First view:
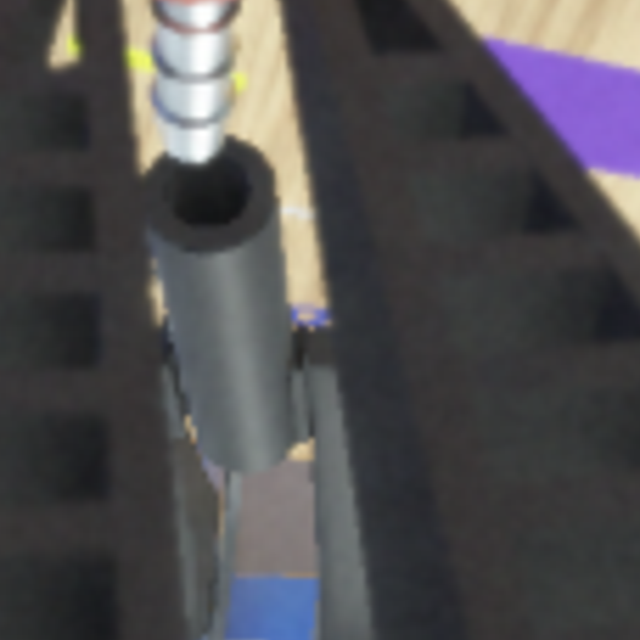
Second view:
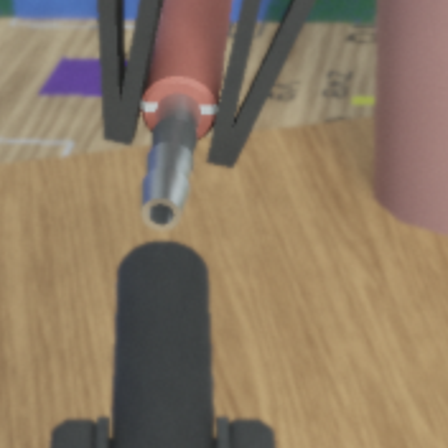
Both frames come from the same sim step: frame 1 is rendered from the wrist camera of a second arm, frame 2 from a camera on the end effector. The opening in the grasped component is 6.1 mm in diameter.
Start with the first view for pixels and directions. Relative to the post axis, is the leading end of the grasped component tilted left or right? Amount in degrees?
6 degrees left

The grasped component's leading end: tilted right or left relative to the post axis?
left

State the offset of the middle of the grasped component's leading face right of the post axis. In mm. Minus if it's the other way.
1

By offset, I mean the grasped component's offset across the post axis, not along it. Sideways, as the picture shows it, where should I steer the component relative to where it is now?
Further left

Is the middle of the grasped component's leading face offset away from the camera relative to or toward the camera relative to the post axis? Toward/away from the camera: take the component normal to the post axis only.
away

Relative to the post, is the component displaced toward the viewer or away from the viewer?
Away from the viewer
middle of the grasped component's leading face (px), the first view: (208, 190)
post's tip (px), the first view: (192, 131)
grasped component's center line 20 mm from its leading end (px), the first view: (228, 307)
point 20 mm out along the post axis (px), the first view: (188, 263)
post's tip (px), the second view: (161, 214)
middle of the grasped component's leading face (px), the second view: (162, 275)
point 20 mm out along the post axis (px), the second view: (141, 328)
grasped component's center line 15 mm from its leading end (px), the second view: (162, 369)
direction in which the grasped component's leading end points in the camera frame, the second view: [0.00, -0.67, 0.74]
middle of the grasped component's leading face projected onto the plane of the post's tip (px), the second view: (171, 222)
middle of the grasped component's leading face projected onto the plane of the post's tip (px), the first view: (211, 120)
